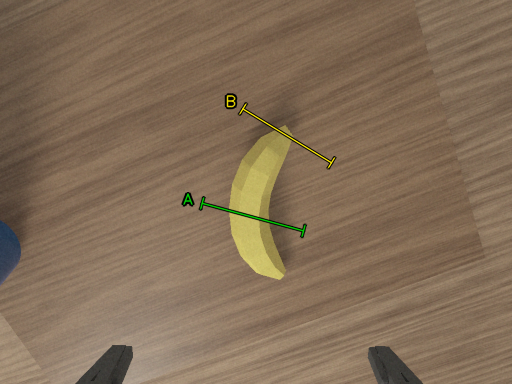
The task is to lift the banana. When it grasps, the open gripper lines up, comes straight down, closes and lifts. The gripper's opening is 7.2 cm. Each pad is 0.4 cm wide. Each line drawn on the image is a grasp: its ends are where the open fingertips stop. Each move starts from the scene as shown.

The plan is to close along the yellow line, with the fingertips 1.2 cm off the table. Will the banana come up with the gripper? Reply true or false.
false

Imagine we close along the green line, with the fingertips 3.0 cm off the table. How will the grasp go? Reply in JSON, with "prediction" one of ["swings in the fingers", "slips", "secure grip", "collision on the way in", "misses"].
{"prediction": "misses"}
